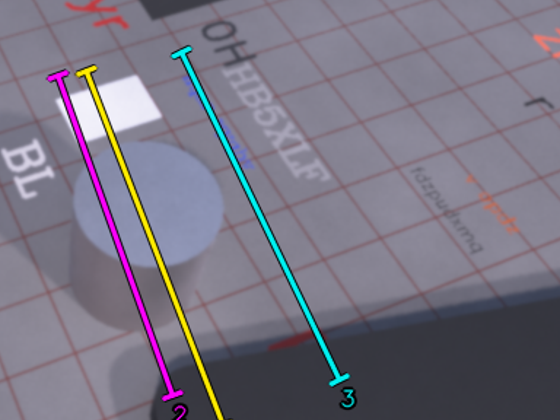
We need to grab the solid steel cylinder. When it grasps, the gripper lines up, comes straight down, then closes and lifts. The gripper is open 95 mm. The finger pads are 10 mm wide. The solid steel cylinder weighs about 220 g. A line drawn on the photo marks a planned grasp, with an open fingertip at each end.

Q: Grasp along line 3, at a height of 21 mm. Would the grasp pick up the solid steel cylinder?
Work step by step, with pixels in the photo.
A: Open fingertips: (181, 52) and (339, 379)
Way in: clear.
Between the pads: nothing. They close 7 mm to the side of it.
Answer: No
